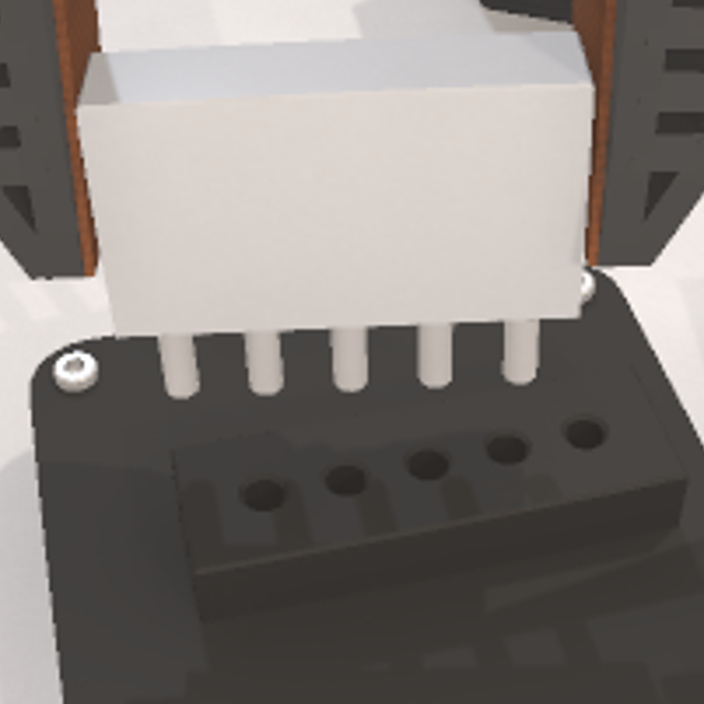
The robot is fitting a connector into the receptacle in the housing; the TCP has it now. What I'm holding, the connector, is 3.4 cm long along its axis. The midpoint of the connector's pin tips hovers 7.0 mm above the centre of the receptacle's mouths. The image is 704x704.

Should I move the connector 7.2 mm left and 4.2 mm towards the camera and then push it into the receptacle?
No. That move goes the wrong way. Tilt the connector's rear end 3° towards the camera, pivoting on its lower end. Turn it 12° counterclockwise, as seen from its rear end. Move the connector 7.2 mm right and 4.2 mm towards the camera. Then slide it straight in.
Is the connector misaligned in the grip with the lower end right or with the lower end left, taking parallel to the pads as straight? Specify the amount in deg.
Right, 2°
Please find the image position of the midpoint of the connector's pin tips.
[351, 379]
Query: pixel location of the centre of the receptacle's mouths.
[427, 462]
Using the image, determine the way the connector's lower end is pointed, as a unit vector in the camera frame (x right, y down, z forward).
[0.04, 0.77, 0.64]
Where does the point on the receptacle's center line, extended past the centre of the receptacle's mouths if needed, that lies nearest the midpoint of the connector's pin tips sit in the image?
[428, 411]
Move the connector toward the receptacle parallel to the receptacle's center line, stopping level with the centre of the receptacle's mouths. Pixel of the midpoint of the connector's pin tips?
[352, 430]
